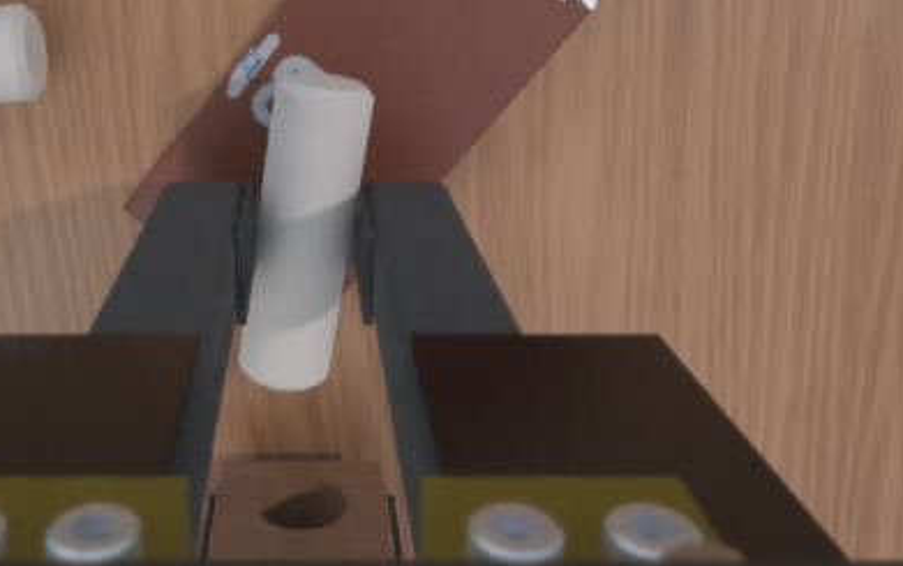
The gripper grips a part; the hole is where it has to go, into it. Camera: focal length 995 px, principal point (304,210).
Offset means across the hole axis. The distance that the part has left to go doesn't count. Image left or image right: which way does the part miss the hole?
Image left
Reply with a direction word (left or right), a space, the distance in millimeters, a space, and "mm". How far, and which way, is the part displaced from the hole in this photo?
left 2.8 mm
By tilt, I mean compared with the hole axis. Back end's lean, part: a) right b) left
a
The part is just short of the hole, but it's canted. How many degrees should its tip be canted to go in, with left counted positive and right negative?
-8.1°
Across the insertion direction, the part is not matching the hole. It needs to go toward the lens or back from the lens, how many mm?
Toward the lens, 5.4 mm.
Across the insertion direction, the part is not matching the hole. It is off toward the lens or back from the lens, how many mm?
Back from the lens, 5.4 mm.
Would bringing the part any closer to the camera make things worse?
No
